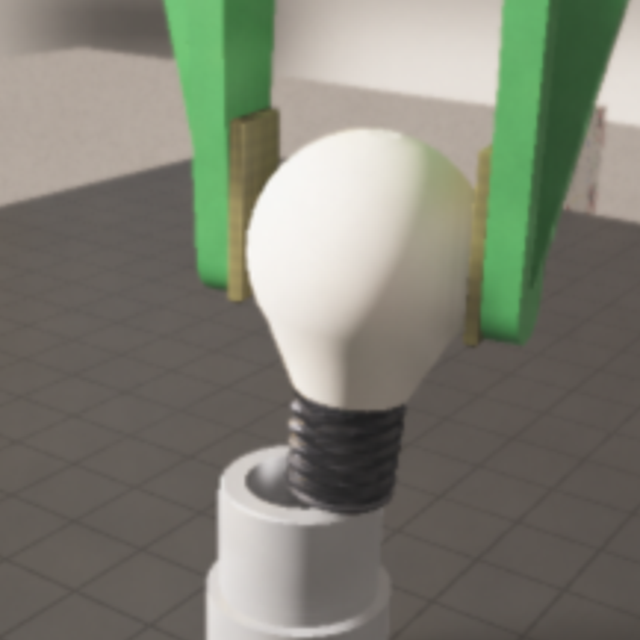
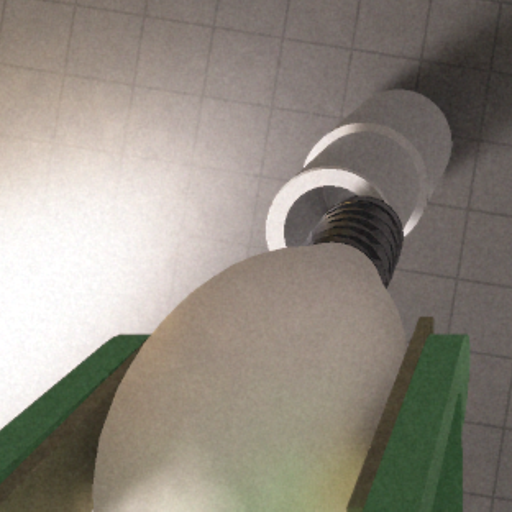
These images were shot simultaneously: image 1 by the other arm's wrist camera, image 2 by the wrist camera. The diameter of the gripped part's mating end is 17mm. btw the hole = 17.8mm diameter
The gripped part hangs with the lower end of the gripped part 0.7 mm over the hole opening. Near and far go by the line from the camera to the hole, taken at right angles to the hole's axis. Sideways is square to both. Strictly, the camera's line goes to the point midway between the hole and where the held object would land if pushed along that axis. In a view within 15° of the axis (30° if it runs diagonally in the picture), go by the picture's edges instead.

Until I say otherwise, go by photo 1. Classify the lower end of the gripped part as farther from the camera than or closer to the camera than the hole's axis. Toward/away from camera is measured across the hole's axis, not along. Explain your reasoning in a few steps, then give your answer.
Photo 1: leading end at [339, 488], hole at [302, 481]
Photo 2: leading end at [361, 237], hole at [329, 231]
Let g be the gap along the axis, d the offset away from photo 1's camera, and s the offset to the right in photo 1
s ≈ 5.6 mm
In photo 1 it looks -0.9 mm out along the axis: 0.89 g + 0.47 d - 0.01 s = -0.9
In photo 2 it looks 5.5 mm across the axis (right is positive): -0.88 d + 0.47 s = 5.5
Solving: g = 0.8 mm, d = -3.3 mm
So: closer
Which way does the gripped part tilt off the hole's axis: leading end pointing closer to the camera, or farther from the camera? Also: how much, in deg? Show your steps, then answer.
If it were straight, the gripped part would be seen about 62° from end-on
It's seen about 61° from end-on
Its rear end leans 62 - 61 = 1° closer to the camera, so its leading end points farther from the camera
So: farther, 1°
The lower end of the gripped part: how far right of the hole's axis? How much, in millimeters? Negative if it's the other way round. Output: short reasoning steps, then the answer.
Leading end at [339, 488], hole at [302, 481]
Gap along the axis ≈ 0.7 mm
Pushed straight in, it lands at [338, 492]
Its miss has a component of 36.7 px right
Scale that way ≈ 6.6 px/mm
Offset = 36.7 / 6.6 = 5.6 mm
So: 5.6
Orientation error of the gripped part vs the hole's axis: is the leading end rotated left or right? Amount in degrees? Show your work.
Leading end at [339, 488]
50 mm back along its center line: [380, 162]
If it were straight, that would be at [353, 159]
The difference has a component of 27.5 px right
At about 7.42 px/mm, that's 27.5 / 7.42 = 3.7 mm
Its rear end leans asin(3.7 / 50) = 4° that way, so its leading end points left
So: left, 4°
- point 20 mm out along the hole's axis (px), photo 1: [306, 359]
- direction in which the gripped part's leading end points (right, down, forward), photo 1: [-0.11, 0.92, 0.37]
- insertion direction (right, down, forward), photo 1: [-0.03, 0.93, 0.35]
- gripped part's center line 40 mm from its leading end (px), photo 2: [258, 421]
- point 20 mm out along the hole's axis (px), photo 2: [273, 302]
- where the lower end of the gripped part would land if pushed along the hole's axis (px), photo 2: [362, 235]
